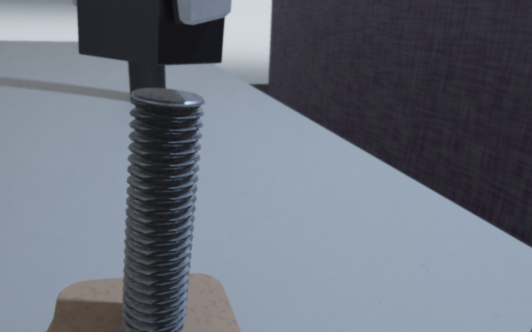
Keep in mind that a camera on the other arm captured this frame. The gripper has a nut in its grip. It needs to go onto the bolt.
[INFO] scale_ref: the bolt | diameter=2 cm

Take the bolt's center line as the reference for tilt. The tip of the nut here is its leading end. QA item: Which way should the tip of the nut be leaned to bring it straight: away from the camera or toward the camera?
The tip should be leaned 2° toward the camera.

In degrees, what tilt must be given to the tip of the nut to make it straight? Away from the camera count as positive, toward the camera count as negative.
-2°

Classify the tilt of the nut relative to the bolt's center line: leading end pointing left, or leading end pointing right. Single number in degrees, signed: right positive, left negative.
2

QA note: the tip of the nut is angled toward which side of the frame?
Right

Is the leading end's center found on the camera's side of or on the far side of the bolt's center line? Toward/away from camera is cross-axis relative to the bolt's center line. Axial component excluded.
camera's side

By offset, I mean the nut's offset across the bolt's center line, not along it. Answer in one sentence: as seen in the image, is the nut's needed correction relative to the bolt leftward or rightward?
Its needed correction is rightward.

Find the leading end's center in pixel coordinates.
(150, 53)

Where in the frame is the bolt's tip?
(168, 94)

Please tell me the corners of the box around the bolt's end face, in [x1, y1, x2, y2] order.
[133, 87, 202, 101]

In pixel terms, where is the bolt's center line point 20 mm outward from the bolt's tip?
(173, 16)

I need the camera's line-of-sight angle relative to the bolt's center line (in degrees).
80 degrees

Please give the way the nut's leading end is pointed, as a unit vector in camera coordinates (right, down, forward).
[-0.11, 0.93, 0.35]

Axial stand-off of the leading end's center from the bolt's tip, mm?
11 mm

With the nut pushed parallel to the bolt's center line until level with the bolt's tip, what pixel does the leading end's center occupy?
(148, 95)
